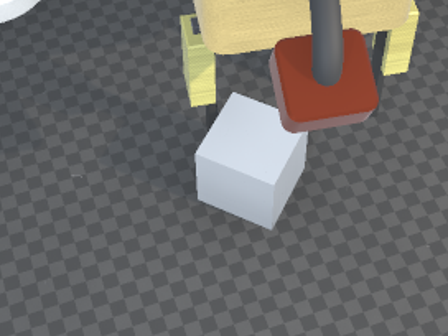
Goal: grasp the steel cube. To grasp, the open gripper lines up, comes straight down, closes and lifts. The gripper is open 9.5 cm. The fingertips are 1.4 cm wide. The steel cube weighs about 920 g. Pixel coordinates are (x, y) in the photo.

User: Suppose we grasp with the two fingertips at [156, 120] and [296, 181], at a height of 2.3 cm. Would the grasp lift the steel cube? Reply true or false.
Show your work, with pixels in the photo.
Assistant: Way in: clear.
The fingers overlap it by 2.6 cm from their tips.
Width at the pads: 4.8 cm
Once gripped, the pads press on it head-on.
Weight: about 920 g
Center of mass: [252, 160], 0.1 cm horizontally from the middle of where it's gripped
The pads can hold that.
Answer: true
